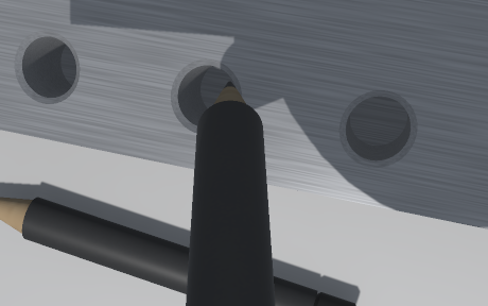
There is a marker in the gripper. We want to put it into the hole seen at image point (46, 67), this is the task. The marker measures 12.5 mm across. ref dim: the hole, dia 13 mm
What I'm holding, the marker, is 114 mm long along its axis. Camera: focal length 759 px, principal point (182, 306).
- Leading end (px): (229, 84)
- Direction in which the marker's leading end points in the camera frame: [0.04, -0.66, 0.75]
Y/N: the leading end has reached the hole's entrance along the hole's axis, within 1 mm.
Yes
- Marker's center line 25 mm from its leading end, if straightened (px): (204, 93)
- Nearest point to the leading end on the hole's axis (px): (46, 68)
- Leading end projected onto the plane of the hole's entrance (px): (230, 84)
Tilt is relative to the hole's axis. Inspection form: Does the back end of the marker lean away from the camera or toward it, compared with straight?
The back end leans 6.8° toward the camera.
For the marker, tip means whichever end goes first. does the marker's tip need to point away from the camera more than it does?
no
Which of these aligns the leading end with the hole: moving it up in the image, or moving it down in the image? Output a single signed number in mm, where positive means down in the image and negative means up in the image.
-10.1
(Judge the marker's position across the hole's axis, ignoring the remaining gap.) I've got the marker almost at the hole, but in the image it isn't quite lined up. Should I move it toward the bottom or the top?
top
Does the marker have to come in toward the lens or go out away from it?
out
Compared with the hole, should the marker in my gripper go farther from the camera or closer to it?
It should go farther from the camera.
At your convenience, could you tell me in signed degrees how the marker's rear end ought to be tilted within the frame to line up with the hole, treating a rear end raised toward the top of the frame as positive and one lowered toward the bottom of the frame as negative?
+23.3°
